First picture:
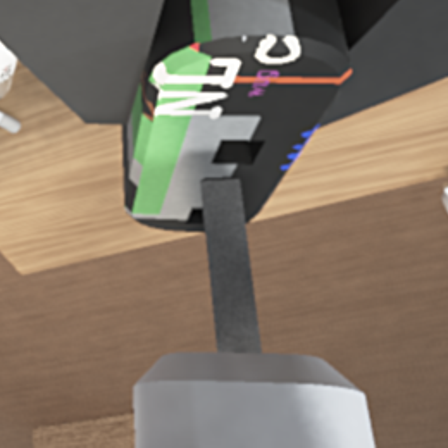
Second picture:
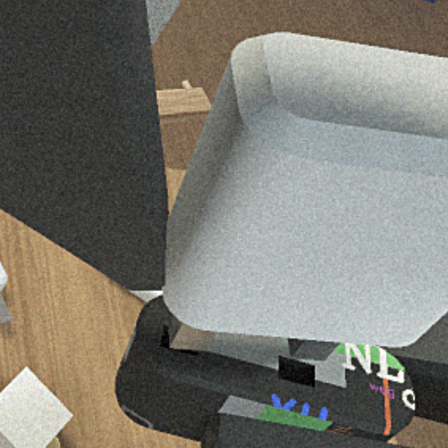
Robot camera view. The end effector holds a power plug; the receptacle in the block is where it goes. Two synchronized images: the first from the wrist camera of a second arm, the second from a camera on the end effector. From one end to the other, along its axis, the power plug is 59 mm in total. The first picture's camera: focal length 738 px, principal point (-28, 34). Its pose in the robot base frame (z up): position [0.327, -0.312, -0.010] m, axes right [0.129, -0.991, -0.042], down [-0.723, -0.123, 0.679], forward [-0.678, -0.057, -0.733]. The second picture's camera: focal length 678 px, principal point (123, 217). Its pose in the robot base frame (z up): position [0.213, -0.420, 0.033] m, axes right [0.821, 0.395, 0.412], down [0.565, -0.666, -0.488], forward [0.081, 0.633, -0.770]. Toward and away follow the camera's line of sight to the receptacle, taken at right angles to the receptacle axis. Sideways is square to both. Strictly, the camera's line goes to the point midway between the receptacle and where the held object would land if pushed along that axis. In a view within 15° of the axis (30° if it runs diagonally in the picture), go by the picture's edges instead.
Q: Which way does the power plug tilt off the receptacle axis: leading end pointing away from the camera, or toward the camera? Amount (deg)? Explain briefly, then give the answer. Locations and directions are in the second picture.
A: If it were straight, the power plug would be seen about 35° from end-on
It's seen about 35° from end-on
Its back end leans 35 - 35 = 0°
Final answer: 0°
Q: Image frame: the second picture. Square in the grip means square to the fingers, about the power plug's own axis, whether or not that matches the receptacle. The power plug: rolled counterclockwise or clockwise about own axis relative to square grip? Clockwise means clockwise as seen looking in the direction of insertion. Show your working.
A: Across its leading end, its midline runs from (168, 338) to (321, 352)
Square in the fingers, that would run from (168, 332) to (322, 358)
So it's rolled about 5° counterclockwise
Final answer: Counterclockwise
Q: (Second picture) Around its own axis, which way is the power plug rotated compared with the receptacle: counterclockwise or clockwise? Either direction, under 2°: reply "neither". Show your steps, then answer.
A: Across its leading end, its midline runs from (168, 338) to (321, 352)
Matched to the receptacle, that would run from (169, 324) to (322, 366)
So it's rolled about 12° counterclockwise
Final answer: Counterclockwise
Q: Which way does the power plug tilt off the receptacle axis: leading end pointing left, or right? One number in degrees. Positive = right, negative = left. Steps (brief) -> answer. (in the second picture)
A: Leading end at (246, 345)
50 mm back along its center line: (381, 150)
If it were straight, that would be at (377, 147)
The difference has a component of 4.6 px right
At about 8.58 px/mm, that's 4.6 / 8.58 = 0.5 mm
Its back end leans asin(0.5 / 50) = 1° that way, so its leading end points left
Final answer: -1
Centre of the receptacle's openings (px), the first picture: (219, 187)
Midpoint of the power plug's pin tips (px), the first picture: (223, 219)
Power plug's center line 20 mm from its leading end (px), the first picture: (244, 401)
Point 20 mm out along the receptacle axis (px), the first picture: (238, 361)
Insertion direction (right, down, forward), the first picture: [0.07, -0.85, 0.53]
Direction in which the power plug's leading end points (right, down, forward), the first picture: [0.07, -0.84, 0.53]
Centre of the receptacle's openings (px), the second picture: (238, 356)
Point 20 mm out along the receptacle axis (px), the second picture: (277, 297)
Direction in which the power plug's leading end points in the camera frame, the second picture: [-0.19, 0.61, 0.77]
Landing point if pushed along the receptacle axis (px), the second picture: (239, 356)
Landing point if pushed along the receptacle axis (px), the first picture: (220, 187)
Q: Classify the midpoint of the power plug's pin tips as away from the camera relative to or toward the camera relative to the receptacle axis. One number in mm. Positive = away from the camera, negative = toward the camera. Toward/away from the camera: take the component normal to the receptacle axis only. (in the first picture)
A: -0.1
